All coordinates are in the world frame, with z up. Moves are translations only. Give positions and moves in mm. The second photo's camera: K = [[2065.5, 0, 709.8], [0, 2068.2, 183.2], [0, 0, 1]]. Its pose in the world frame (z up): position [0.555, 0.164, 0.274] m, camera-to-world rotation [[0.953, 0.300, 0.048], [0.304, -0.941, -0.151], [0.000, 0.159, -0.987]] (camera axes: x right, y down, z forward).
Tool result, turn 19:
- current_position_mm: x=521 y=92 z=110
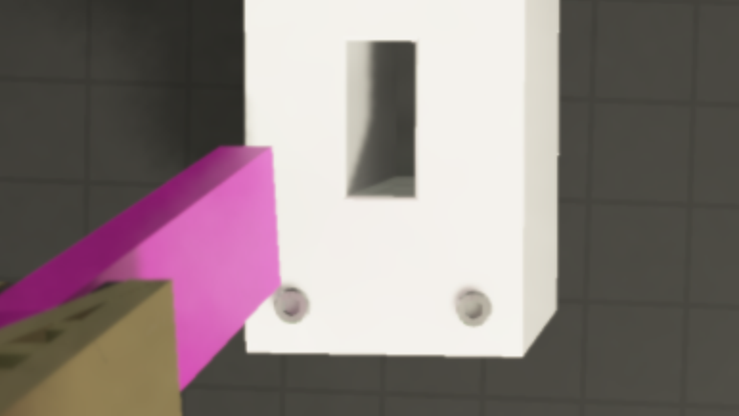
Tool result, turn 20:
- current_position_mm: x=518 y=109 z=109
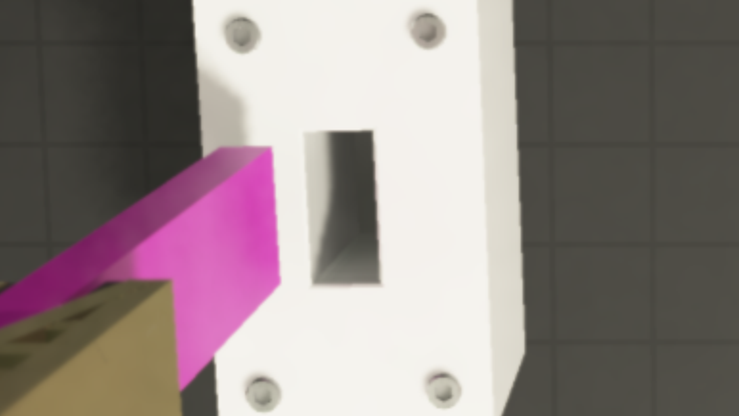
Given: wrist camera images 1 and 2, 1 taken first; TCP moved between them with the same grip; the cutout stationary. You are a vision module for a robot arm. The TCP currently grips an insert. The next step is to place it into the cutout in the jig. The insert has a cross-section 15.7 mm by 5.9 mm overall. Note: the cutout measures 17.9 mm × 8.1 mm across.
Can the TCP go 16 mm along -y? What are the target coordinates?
x=518 y=93 z=109

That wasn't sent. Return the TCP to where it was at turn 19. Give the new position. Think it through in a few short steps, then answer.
Now at x=518 y=109 z=109
Move by x=3 y=-17 z=1
x: 518 + 3 = 521
y: 109 - 17 = 92
z: 109 + 1 = 110
So: x=521 y=92 z=110
